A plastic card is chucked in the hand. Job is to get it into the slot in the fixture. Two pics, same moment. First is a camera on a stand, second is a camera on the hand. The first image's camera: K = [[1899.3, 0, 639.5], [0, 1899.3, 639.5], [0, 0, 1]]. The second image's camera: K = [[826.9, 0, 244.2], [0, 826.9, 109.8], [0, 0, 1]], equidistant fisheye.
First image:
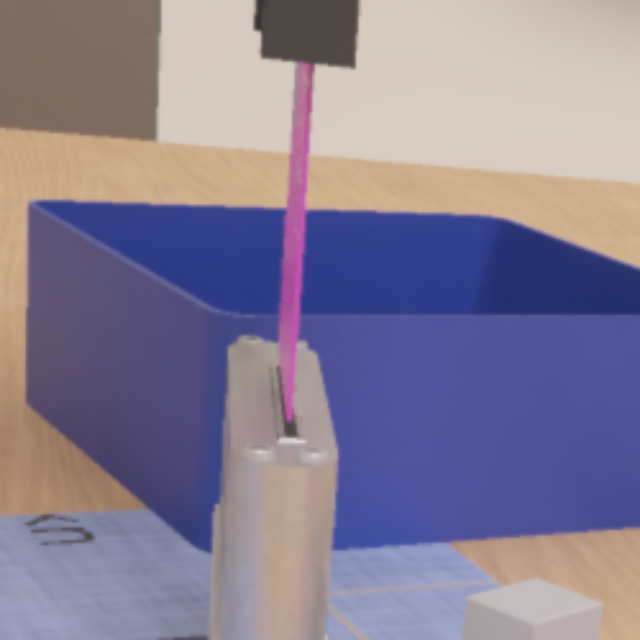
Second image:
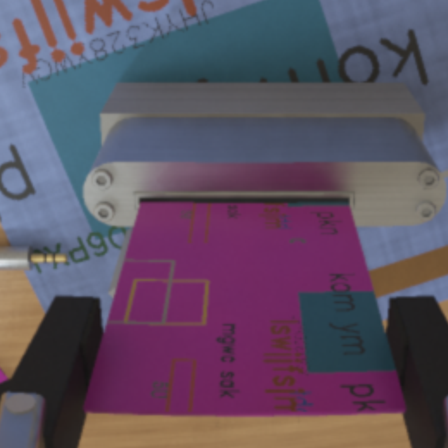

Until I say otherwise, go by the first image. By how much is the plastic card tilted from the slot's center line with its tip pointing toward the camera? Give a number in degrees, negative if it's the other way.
0.0
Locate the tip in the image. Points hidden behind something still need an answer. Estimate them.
(284, 384)
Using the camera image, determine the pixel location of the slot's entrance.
(286, 399)
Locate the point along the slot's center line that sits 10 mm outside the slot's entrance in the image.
(289, 347)
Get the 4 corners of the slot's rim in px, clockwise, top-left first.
(276, 365), (287, 366), (298, 438), (285, 437)
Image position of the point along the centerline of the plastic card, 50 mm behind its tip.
(301, 115)
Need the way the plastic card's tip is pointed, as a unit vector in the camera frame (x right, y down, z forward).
[-0.12, 0.93, 0.34]
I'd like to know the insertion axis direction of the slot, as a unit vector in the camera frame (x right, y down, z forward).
[-0.12, 0.93, 0.34]
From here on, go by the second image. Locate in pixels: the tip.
(244, 204)
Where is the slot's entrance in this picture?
(244, 201)
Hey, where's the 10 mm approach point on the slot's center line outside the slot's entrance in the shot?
(244, 217)
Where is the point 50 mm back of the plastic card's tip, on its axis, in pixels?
(244, 304)
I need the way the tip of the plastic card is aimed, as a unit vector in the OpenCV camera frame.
[0.00, -0.30, 0.95]
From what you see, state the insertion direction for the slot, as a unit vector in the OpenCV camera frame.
[0.00, -0.30, 0.95]
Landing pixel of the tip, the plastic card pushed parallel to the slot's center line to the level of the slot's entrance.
(244, 199)
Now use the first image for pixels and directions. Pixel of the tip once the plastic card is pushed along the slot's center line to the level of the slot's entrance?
(283, 399)
